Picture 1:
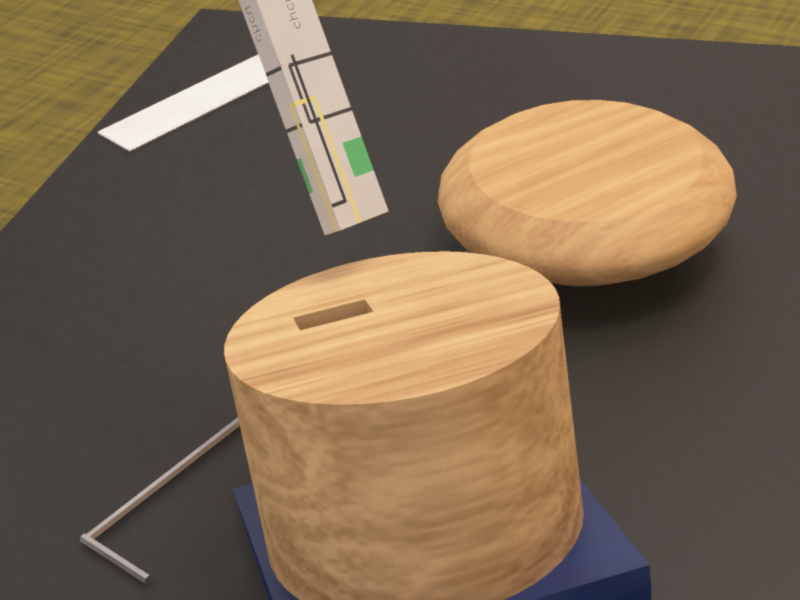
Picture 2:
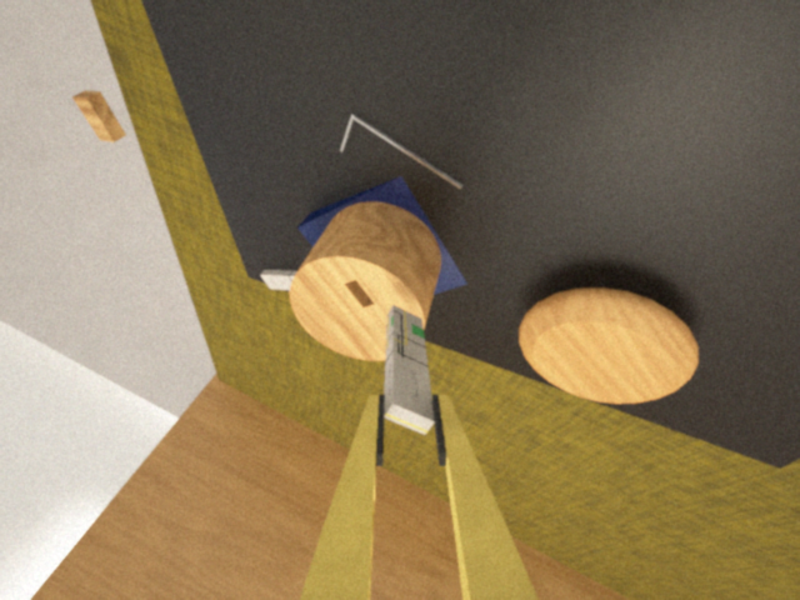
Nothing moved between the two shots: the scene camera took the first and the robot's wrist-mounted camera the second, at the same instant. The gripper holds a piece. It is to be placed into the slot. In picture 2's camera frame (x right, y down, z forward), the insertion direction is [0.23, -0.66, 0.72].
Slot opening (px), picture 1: (332, 314)
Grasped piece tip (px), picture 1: (356, 223)
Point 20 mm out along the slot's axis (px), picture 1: (320, 248)
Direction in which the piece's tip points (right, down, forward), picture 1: [0.34, 0.94, 0.09]
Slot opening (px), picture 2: (359, 294)
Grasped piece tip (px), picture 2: (404, 316)
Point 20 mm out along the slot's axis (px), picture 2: (349, 316)
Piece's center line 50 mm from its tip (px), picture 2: (406, 366)
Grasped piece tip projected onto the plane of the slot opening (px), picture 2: (409, 301)
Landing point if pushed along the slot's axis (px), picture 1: (364, 266)
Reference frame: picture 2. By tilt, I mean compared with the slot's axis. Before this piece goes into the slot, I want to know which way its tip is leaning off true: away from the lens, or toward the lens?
Away from the lens
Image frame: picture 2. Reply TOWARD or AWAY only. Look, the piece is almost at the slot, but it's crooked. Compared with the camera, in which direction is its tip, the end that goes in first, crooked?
AWAY
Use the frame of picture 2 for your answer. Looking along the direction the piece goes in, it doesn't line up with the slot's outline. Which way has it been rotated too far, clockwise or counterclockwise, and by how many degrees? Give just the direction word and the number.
counterclockwise 31
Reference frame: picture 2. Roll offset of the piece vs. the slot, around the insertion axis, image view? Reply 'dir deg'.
ccw 31
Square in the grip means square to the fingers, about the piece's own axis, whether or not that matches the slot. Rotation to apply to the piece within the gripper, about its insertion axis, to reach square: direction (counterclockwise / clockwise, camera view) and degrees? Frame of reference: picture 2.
counterclockwise, 28°
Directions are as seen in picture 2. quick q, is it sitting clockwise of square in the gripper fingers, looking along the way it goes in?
yes
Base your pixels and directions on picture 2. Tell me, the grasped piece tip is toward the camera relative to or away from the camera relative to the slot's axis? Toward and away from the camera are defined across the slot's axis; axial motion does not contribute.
Toward
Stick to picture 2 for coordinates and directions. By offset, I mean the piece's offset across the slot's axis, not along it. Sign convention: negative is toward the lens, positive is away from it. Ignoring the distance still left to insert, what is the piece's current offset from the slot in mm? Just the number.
-10
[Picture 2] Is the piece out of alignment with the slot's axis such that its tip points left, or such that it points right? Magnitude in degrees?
Left, 8 deg
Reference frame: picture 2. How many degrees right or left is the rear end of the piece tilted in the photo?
8° right.
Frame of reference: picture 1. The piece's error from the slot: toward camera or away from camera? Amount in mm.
Away from camera, 30 mm.
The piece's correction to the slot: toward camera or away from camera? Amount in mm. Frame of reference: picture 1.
Toward camera, 30 mm.
